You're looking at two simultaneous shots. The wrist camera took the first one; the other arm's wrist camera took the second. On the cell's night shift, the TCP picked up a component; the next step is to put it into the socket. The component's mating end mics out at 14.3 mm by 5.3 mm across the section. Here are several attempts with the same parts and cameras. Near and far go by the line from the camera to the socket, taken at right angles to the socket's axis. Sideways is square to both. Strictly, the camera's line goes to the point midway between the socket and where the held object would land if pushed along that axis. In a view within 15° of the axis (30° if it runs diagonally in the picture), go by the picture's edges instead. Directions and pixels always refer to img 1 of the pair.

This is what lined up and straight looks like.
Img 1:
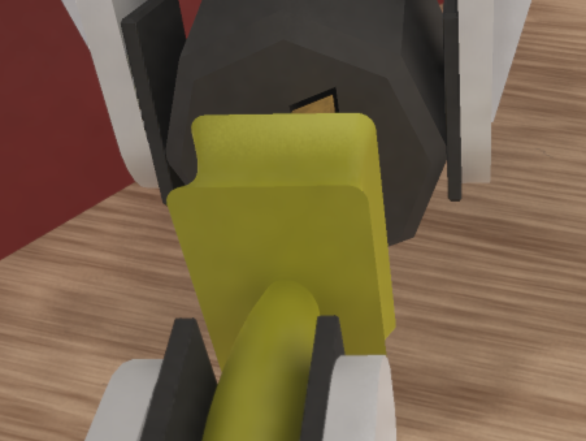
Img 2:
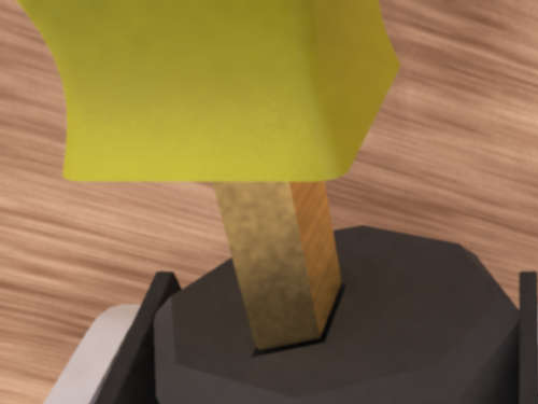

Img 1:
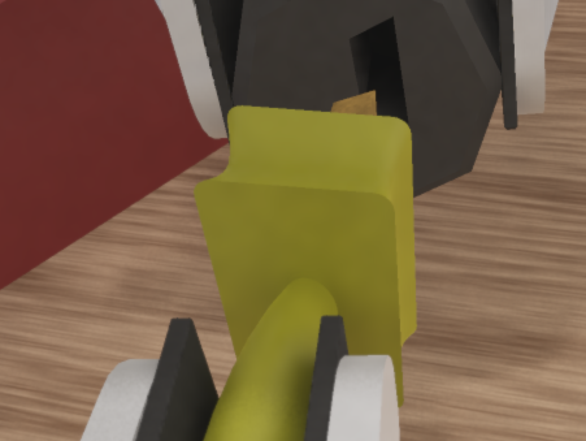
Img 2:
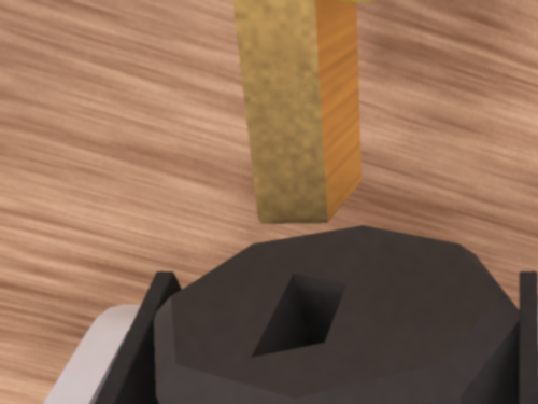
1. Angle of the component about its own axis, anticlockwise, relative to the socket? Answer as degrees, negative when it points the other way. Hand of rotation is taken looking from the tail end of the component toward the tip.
-6
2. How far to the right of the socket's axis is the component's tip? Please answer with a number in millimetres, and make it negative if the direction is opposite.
-1.7
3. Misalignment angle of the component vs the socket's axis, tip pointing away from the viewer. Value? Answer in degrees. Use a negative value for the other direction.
-3
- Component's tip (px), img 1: [358, 138]
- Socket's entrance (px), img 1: [379, 77]
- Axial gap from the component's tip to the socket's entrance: 10.6 mm

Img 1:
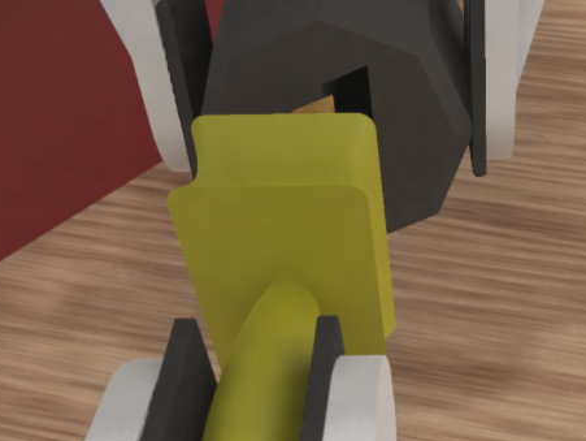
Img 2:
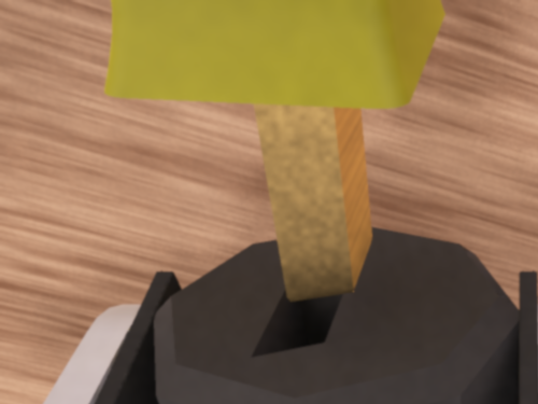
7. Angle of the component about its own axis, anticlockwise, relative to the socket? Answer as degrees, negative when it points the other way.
0
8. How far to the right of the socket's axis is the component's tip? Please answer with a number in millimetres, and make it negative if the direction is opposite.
-3.7
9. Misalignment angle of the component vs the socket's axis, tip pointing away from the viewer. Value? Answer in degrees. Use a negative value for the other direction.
-1
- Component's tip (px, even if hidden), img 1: [319, 145]
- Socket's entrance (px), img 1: [350, 123]
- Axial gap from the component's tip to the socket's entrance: 5.1 mm

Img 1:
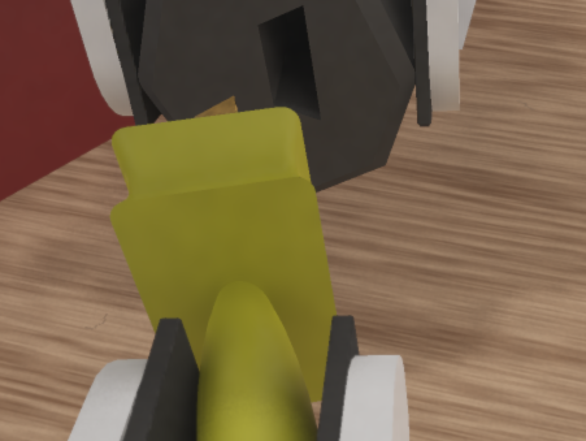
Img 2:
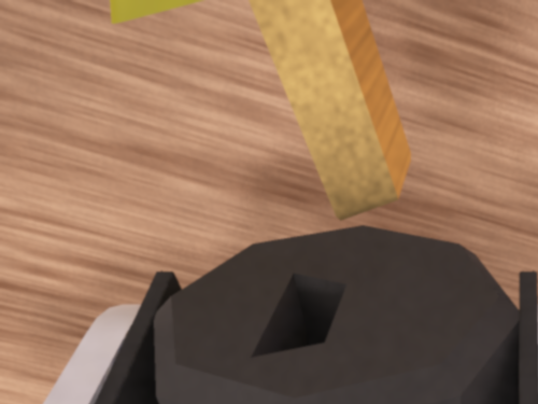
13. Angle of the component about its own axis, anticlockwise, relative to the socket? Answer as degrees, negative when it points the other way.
0
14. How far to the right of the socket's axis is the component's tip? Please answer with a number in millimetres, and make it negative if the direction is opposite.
-5.2
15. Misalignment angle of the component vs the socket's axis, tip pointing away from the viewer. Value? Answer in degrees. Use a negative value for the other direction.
+5
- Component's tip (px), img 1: [225, 148]
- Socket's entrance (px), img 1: [289, 66]
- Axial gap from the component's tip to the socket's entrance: 11.0 mm
